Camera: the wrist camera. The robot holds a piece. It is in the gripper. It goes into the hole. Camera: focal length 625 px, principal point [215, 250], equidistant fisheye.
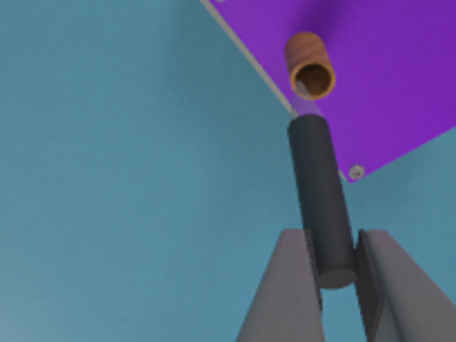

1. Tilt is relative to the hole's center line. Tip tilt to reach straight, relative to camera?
16° away from the camera.
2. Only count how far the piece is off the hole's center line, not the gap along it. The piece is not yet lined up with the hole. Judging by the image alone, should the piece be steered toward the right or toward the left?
Toward the right
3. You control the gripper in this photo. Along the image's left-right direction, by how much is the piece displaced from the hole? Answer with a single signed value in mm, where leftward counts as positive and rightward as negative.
+4.7 mm
